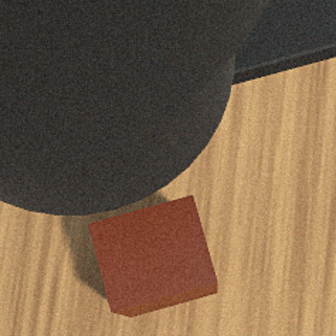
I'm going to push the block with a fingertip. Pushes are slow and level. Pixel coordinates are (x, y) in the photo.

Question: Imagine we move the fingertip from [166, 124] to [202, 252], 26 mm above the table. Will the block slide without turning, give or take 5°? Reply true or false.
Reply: false

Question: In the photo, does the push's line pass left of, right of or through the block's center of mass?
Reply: Right of it

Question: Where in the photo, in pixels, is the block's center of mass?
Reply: [159, 261]
